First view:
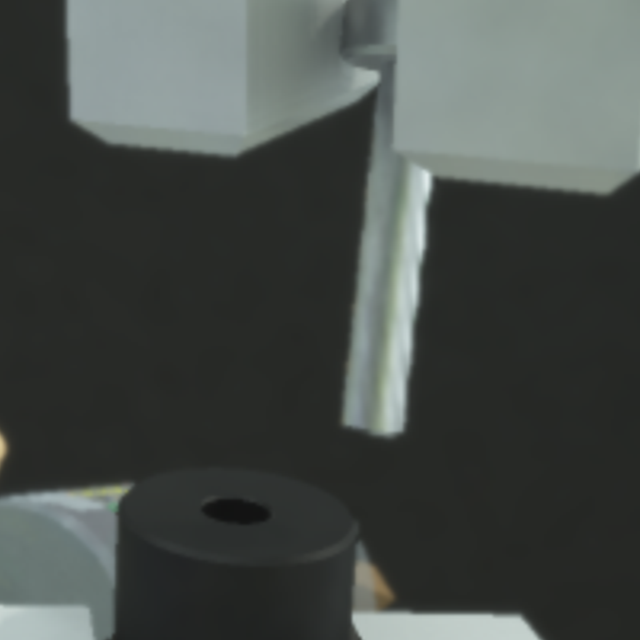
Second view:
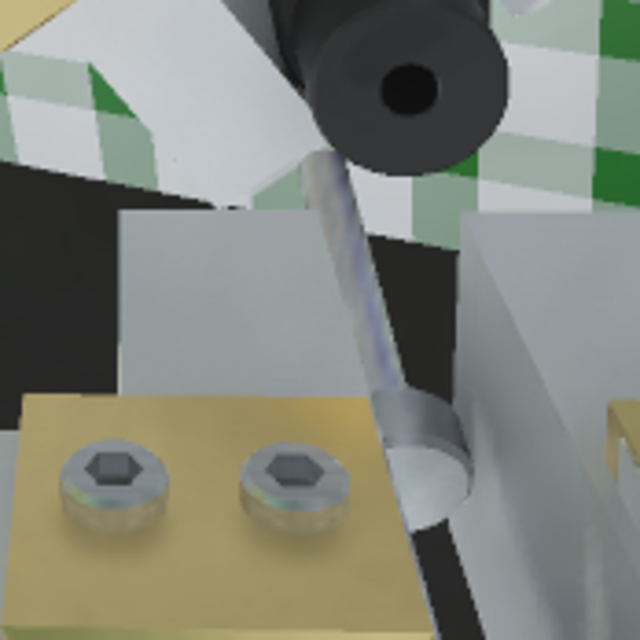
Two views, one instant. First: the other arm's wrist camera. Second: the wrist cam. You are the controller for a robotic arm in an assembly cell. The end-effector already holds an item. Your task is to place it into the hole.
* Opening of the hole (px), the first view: (236, 509)
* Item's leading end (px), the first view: (371, 431)
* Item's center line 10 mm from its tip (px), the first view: (387, 287)
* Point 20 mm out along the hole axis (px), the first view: (251, 236)
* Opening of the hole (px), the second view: (410, 91)
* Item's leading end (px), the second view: (321, 165)
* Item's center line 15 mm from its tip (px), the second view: (357, 310)
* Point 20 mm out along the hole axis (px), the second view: (461, 223)
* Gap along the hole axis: 7.0 mm
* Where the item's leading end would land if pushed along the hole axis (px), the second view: (310, 122)
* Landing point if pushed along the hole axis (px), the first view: (363, 526)
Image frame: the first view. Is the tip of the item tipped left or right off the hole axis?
Left
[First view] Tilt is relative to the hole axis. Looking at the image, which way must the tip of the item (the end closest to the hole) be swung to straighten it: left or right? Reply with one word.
right
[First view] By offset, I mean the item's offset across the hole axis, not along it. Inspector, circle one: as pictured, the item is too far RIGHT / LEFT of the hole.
Right
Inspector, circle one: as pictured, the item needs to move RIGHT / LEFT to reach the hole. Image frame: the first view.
Left
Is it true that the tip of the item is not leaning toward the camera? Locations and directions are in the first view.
No
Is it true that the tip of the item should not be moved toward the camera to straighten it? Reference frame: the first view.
Yes
